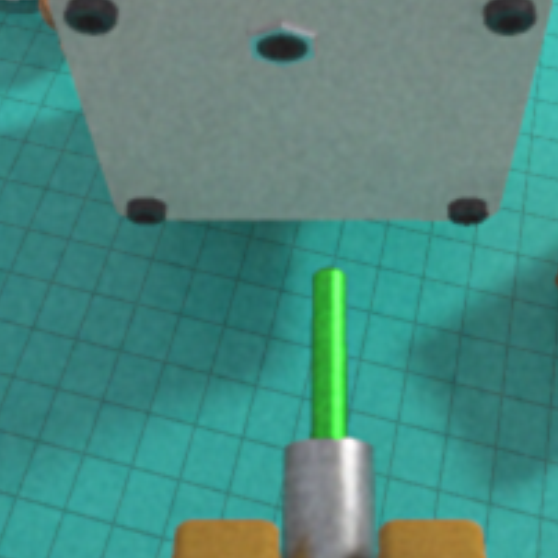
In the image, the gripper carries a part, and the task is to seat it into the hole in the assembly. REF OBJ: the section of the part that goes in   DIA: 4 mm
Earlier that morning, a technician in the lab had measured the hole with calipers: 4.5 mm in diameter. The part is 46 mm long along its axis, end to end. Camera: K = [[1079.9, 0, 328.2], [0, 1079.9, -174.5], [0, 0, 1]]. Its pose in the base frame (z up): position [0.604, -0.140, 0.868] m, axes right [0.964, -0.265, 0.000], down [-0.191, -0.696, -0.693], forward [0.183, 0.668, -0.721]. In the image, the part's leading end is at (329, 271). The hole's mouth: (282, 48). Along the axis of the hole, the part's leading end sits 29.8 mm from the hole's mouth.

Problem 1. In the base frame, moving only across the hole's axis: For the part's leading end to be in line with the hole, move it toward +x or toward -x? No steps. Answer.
-x

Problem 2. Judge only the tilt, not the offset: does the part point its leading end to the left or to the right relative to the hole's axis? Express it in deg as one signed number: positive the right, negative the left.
0

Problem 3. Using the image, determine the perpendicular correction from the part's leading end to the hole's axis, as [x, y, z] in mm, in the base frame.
[-6.1, 1.7, 0.0]

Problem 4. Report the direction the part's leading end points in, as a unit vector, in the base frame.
[0.27, 0.96, 0.06]

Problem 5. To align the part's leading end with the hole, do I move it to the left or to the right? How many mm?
left, 6.3 mm

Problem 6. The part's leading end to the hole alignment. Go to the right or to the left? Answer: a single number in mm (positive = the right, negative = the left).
-6.3
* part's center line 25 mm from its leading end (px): (328, 527)
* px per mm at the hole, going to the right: 7.5
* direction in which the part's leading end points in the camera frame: [0.00, -0.76, 0.65]
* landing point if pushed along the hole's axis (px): (329, 47)
